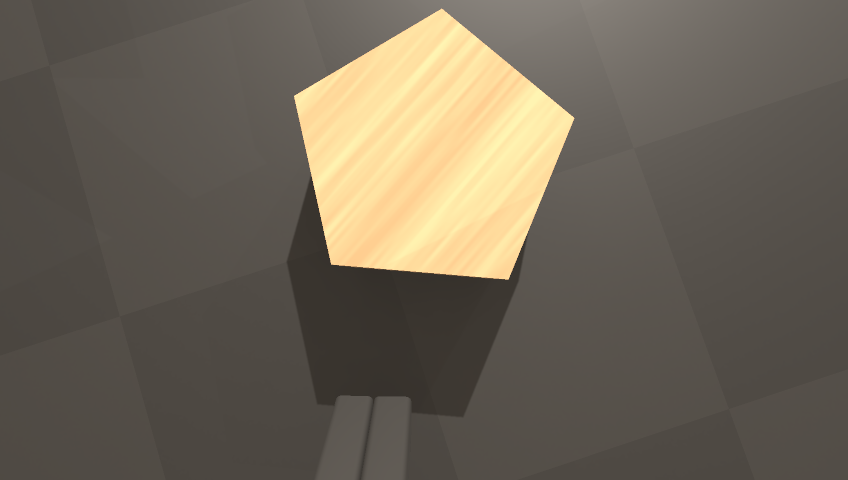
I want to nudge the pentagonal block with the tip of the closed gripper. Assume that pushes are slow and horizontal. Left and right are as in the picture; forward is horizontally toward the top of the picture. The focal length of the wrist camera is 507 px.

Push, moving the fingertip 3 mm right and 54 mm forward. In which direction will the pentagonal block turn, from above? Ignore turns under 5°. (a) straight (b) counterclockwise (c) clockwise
c

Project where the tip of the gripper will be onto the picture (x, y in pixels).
[389, 131]

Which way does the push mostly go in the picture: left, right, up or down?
up

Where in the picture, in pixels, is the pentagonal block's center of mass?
[429, 166]

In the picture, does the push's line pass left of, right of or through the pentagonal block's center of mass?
Left of it
